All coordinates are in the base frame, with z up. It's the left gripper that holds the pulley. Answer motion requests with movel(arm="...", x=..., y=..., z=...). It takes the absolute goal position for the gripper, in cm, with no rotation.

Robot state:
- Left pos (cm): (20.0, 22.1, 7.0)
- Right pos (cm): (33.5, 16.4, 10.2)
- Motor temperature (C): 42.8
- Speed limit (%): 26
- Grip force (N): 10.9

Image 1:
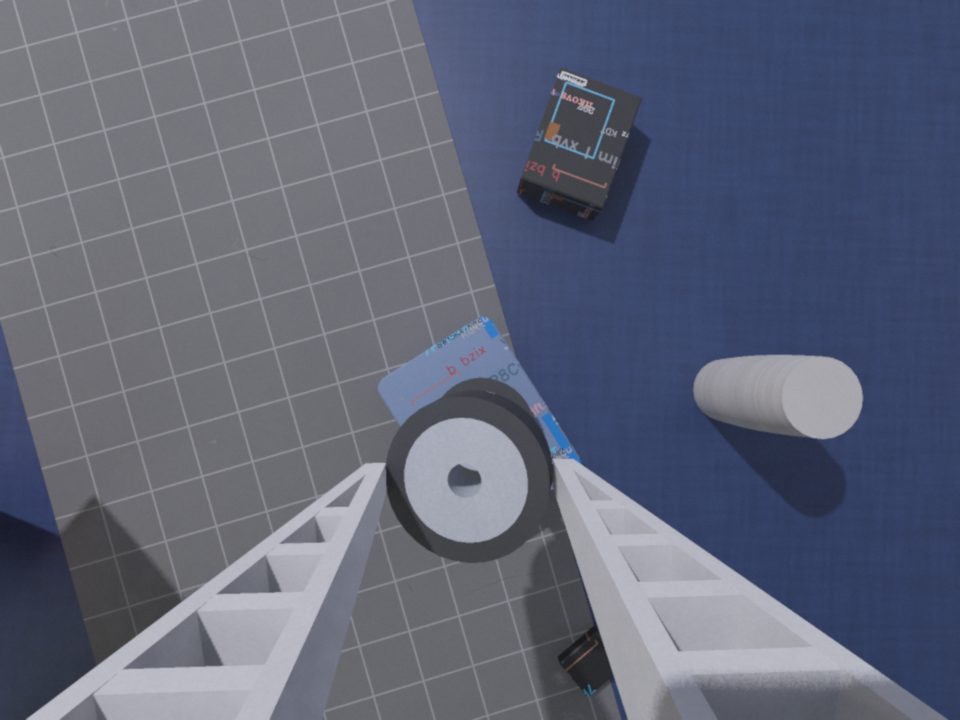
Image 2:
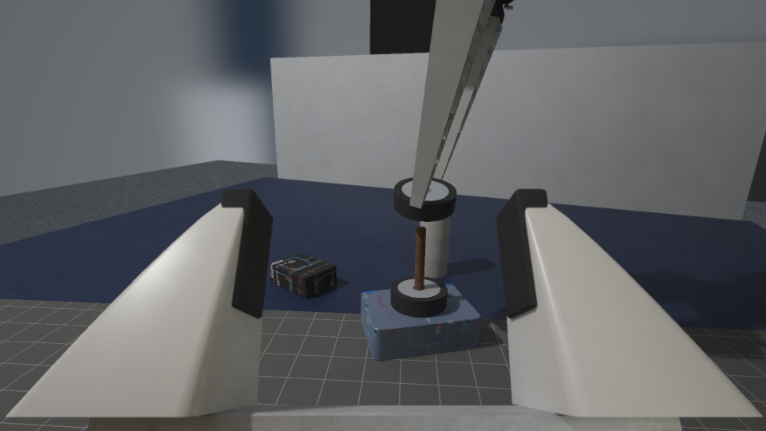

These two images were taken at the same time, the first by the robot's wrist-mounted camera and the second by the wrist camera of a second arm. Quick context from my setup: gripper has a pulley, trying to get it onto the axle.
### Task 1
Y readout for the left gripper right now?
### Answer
22.1 cm

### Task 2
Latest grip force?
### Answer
10.9 N
